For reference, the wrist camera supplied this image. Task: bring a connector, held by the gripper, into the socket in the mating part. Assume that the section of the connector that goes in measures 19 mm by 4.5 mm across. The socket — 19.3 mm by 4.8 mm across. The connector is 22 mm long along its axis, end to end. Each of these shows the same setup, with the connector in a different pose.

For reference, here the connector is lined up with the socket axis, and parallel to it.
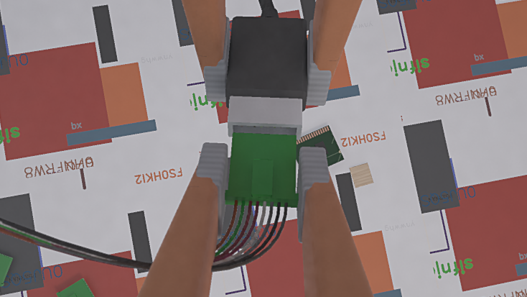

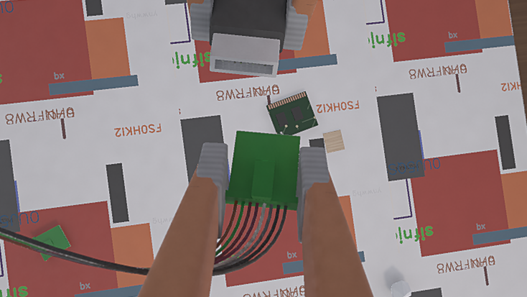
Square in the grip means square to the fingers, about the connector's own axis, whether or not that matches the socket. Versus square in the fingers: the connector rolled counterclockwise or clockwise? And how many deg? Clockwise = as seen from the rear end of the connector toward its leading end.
0°

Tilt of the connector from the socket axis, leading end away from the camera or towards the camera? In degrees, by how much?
Towards, 2°

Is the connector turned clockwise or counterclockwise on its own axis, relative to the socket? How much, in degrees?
Counterclockwise, 4°
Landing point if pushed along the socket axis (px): (273, 64)
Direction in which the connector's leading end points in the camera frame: [0.12, -0.88, 0.45]

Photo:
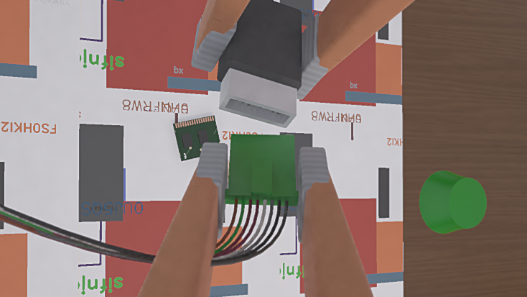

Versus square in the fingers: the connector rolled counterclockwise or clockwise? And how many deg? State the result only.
0°

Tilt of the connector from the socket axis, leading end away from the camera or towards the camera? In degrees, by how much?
Away, 3°

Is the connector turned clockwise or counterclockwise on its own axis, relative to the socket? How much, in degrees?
Counterclockwise, 22°
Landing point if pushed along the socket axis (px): (263, 124)
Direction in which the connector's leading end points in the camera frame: [0.04, -0.82, 0.57]
